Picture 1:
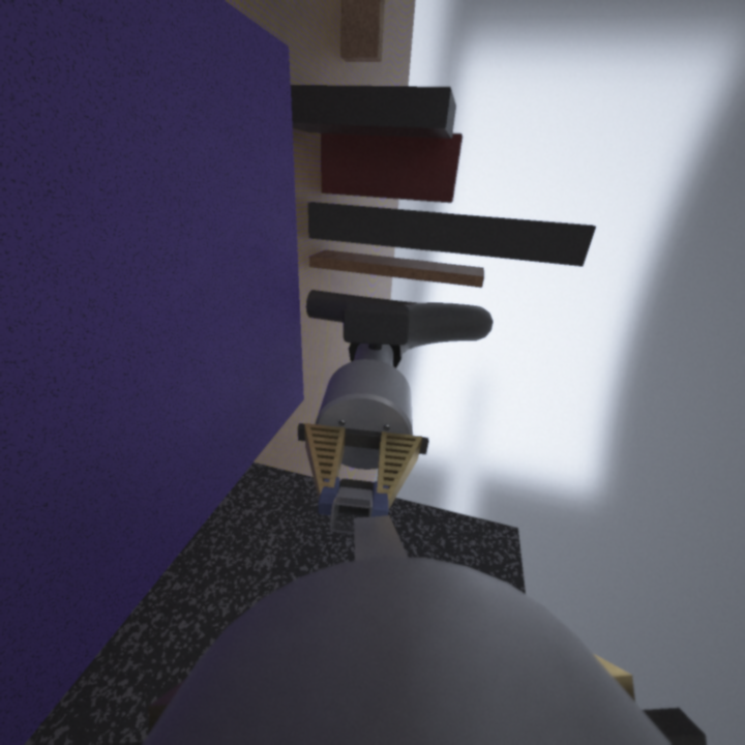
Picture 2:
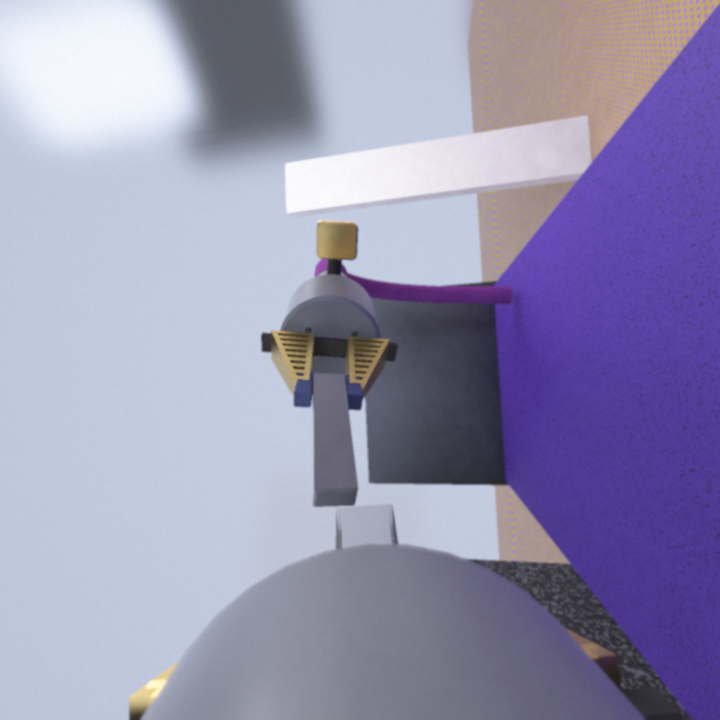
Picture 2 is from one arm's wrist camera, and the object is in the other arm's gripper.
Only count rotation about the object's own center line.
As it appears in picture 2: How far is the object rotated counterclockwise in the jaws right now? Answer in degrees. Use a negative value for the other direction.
0
